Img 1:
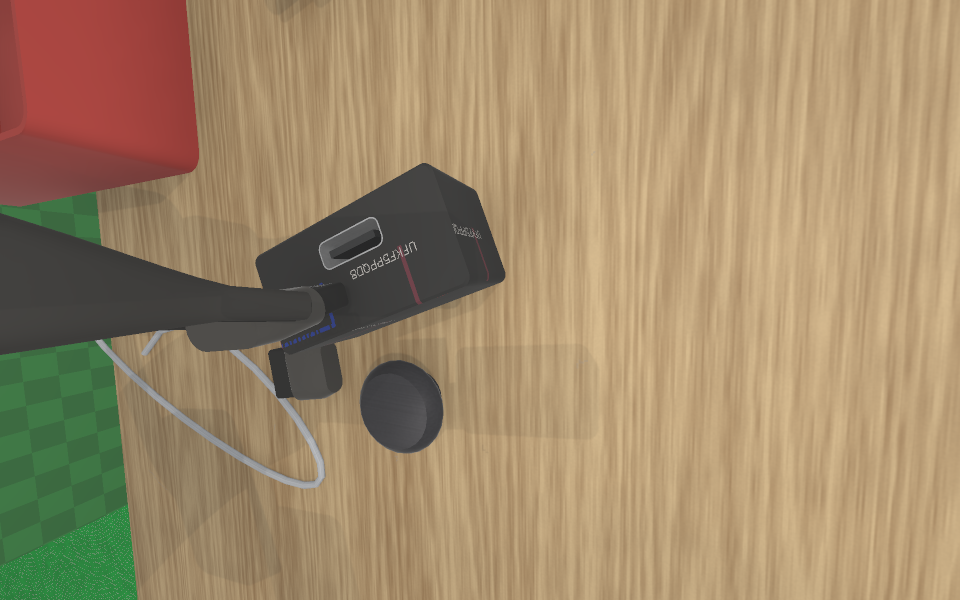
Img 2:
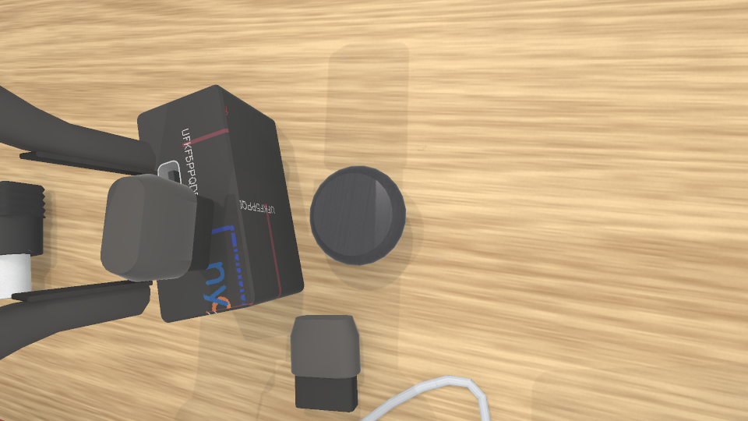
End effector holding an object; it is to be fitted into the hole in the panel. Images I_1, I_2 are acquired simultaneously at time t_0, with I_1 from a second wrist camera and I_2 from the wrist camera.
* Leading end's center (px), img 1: [317, 297]
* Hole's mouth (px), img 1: [349, 244]
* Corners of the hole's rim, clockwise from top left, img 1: [318, 245], [374, 215], [383, 242], [326, 270]
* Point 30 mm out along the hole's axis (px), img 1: [252, 235]
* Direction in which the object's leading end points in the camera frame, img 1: [0.29, -0.26, 0.92]
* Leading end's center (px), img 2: [200, 233]
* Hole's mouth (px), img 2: [171, 196]
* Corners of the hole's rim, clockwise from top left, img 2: [157, 166], [177, 160], [186, 227], [166, 232]
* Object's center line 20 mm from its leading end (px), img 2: [155, 228]
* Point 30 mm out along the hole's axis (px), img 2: [72, 180]
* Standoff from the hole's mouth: 2.8 mm
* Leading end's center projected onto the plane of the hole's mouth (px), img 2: [206, 234]
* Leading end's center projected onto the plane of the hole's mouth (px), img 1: [324, 296]
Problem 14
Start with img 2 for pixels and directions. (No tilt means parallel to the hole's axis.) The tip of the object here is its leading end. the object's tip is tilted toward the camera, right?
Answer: no
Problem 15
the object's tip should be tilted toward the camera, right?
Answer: yes
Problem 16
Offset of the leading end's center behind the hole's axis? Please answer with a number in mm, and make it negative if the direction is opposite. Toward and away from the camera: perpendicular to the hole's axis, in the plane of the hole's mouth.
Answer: -15.3
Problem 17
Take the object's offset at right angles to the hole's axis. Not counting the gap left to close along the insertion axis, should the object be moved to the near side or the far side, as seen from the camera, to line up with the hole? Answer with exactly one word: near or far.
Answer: far
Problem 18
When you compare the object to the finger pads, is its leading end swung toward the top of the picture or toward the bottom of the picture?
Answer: Down
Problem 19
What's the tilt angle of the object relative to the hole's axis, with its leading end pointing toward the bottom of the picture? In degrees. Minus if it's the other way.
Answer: 3
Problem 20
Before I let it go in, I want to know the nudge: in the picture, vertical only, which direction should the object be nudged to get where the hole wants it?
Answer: Up
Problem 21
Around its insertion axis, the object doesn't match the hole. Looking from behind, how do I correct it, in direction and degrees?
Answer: Counter-clockwise by 14°
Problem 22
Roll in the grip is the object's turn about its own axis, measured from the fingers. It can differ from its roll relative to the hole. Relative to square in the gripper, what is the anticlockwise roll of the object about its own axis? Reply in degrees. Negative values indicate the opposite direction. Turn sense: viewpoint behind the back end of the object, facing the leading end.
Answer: -1
